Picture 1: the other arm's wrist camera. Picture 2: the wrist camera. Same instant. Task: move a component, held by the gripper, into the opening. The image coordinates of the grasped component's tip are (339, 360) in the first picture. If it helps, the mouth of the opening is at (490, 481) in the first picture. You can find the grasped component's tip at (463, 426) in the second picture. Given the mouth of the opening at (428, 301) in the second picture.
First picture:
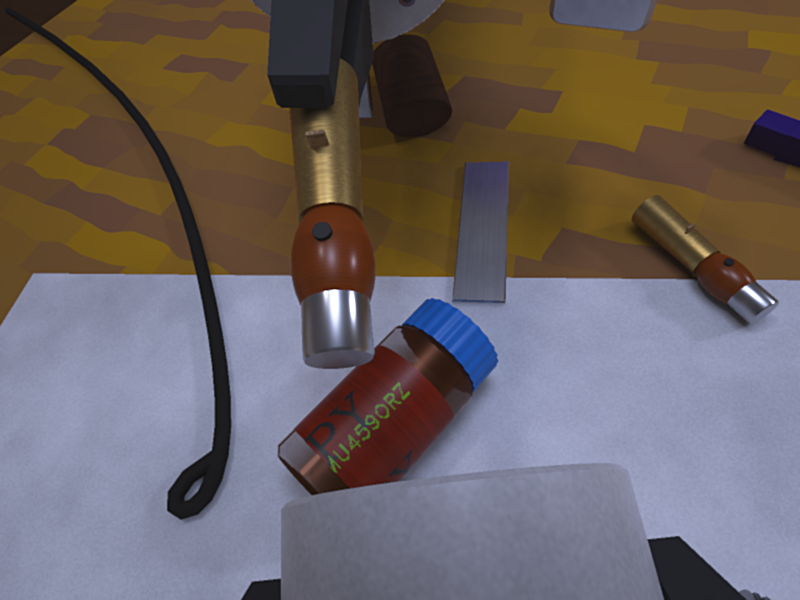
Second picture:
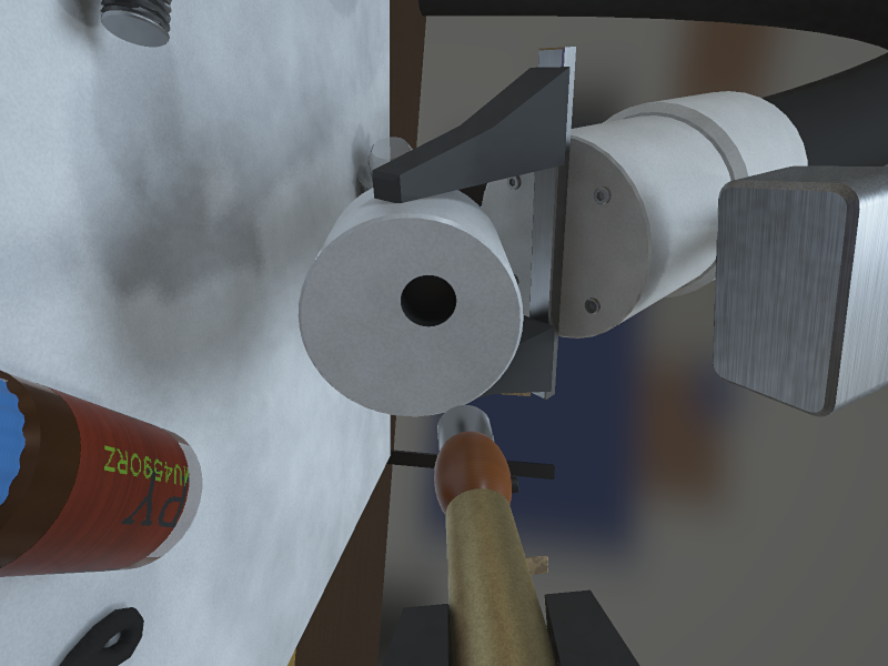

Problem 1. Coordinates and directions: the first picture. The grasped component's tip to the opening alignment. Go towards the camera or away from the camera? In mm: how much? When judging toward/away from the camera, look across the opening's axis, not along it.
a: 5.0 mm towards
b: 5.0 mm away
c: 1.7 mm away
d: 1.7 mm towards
b
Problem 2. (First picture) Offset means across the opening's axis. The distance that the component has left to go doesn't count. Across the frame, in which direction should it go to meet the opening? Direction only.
right
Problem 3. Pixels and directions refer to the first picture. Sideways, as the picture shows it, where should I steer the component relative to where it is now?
Further right
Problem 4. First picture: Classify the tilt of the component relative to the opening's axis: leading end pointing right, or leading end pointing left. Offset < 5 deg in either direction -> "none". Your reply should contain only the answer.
none
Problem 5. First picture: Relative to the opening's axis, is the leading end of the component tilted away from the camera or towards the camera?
away
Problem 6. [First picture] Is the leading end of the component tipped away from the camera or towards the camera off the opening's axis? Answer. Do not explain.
away
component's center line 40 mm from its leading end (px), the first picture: (326, 146)
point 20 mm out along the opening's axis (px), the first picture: (468, 350)
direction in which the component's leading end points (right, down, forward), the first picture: [0.10, 0.92, -0.37]
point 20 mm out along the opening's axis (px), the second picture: (428, 343)
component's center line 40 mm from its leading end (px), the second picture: (491, 595)
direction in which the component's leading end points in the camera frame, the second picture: [-0.07, -0.44, 0.89]
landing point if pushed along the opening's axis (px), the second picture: (458, 377)
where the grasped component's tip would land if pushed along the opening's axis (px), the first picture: (346, 495)
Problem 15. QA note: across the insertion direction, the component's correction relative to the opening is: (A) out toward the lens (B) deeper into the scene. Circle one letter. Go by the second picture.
A
